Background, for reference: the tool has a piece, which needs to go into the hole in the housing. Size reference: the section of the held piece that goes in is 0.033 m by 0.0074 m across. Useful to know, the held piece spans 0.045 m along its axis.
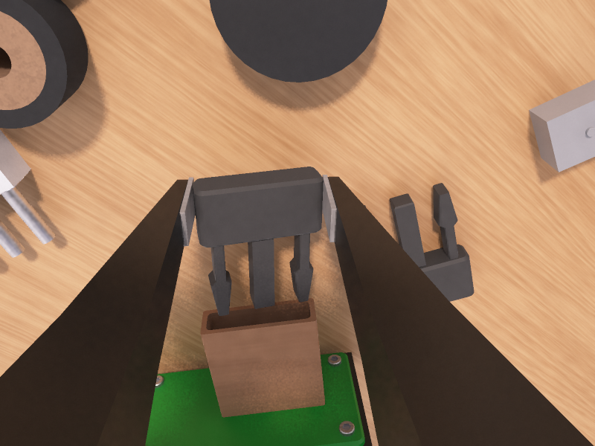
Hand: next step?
Tilt the piece's back end 6 deg to the left, pivoting on its leading end. Turn it 12 deg clockwise, as seen from its back end. Shift the piece 0.0021 m to the left and 0.0026 m nearer to the camera. Then push it straight in.

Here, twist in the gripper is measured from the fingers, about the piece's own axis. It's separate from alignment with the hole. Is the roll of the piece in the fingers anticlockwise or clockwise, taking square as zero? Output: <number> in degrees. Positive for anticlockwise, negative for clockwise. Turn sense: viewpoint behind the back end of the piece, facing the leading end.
+12

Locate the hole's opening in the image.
x=258, y=315

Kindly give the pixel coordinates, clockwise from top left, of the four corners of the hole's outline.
x=207, y=313, x=308, y=301, x=311, y=318, x=205, y=330

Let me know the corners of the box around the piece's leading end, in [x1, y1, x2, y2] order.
[215, 287, 308, 316]

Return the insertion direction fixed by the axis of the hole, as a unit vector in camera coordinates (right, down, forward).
[0.10, 0.85, 0.51]

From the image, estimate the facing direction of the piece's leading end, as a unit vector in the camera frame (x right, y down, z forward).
[-0.01, 0.86, 0.51]

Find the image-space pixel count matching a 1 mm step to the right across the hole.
3.1

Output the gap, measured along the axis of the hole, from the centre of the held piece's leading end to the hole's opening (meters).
0.0035 m

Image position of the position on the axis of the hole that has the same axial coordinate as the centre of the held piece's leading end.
x=256, y=307

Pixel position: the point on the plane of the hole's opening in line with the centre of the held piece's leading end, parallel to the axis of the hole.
x=263, y=309
